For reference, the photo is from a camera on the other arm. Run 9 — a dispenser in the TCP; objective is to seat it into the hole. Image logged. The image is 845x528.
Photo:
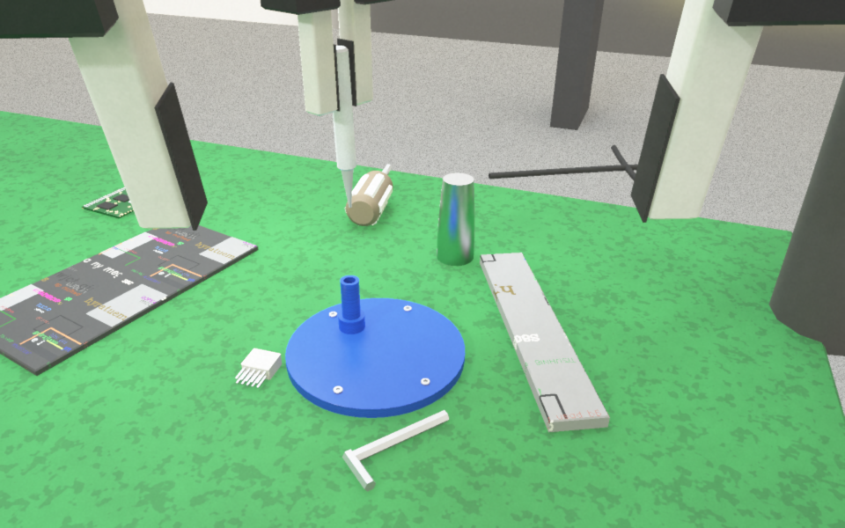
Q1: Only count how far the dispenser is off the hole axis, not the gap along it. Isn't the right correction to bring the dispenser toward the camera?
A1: Yes
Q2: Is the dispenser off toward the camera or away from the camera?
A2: away from the camera
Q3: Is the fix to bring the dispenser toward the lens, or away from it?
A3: Toward the lens, 1.9 mm.
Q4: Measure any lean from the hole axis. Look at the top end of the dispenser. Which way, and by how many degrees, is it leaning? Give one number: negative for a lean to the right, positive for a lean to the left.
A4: +2°
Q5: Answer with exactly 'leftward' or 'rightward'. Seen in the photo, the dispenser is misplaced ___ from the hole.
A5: rightward
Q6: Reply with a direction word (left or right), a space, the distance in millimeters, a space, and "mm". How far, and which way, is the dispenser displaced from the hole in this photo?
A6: right 2.0 mm
